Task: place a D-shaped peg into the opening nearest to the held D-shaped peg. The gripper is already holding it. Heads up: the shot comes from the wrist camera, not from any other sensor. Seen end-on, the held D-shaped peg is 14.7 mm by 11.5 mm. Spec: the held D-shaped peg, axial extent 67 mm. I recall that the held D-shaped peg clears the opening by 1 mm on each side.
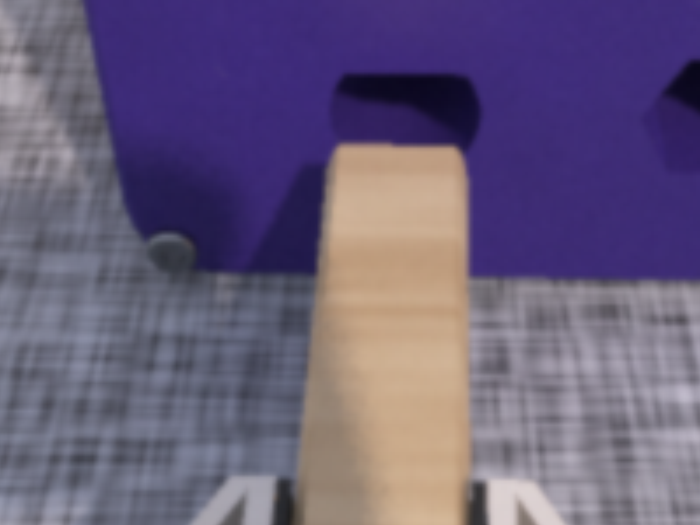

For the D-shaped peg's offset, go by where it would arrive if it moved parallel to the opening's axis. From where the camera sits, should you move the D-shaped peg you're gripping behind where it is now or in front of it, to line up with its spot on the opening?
In front
